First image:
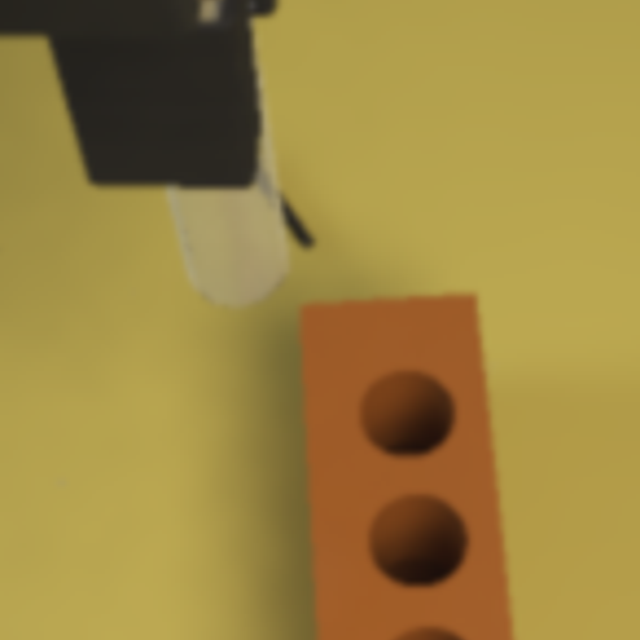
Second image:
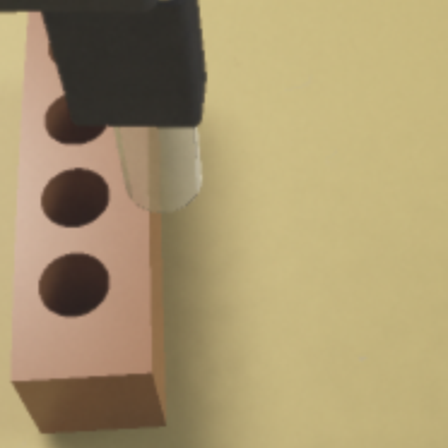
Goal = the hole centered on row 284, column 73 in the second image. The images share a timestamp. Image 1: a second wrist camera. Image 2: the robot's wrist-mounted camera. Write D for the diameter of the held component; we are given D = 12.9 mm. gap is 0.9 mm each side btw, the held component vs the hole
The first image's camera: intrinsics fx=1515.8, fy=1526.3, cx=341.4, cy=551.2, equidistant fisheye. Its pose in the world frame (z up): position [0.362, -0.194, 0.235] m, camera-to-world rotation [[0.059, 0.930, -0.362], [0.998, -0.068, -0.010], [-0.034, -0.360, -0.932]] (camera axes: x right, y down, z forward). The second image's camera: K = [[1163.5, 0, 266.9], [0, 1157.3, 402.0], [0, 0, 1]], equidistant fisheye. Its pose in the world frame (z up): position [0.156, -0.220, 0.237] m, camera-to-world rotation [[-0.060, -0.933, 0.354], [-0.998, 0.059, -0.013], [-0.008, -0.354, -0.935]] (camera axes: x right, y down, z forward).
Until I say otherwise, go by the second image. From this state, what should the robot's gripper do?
Move the held component 20.5 mm left and 7.2 mm away from the camera. Then guide it straight in.

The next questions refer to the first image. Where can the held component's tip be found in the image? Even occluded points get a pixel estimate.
(238, 266)

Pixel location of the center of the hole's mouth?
(407, 413)

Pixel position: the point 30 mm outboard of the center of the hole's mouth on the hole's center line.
(408, 312)

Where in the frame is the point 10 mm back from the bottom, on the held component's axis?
(229, 223)

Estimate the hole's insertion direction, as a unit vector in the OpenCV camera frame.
[0.03, 0.36, 0.93]

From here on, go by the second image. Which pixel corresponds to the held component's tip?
(163, 182)

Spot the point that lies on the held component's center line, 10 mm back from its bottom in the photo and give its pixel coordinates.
(159, 150)

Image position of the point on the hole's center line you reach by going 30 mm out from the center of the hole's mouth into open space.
(47, 209)

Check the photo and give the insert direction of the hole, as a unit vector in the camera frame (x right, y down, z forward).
[0.01, 0.35, 0.94]

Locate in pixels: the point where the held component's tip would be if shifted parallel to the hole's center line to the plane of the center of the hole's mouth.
(181, 288)

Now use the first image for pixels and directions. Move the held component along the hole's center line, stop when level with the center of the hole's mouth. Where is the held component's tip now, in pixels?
(263, 408)
